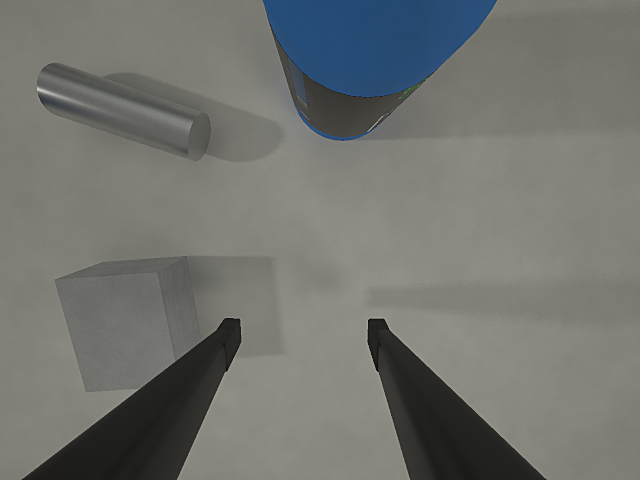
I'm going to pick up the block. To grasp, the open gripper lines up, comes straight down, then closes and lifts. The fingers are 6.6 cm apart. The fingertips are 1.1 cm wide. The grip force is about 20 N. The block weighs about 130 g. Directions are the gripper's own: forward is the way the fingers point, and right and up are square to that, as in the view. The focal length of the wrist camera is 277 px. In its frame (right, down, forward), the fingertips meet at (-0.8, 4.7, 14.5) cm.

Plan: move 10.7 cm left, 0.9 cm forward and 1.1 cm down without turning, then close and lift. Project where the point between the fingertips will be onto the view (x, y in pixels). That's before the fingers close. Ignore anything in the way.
(113, 339)

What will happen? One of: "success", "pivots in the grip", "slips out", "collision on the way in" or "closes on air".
closes on air

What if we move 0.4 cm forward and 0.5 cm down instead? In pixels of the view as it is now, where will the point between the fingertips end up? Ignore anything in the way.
(304, 335)

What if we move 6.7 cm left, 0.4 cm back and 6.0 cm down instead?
(182, 432)

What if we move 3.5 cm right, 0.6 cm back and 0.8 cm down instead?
(373, 352)
